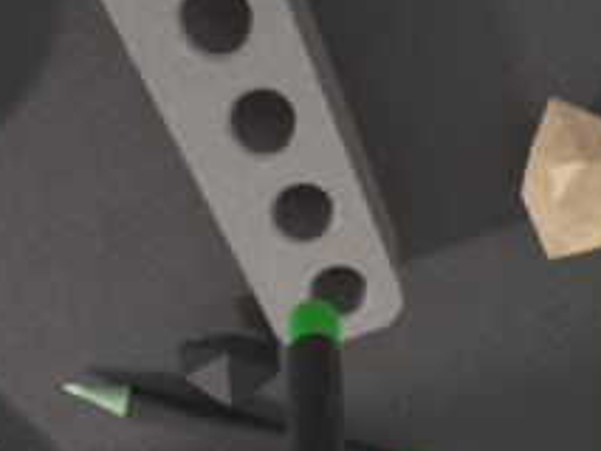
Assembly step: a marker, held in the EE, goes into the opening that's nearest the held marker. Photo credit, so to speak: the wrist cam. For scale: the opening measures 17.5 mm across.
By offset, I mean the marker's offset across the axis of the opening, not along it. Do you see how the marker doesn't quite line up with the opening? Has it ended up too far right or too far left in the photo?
It's ended up too far right.
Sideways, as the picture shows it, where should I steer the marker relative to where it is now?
Further left
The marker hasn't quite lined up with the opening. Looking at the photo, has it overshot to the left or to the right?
It has overshot to the right.
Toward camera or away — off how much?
4.2 mm toward the camera.
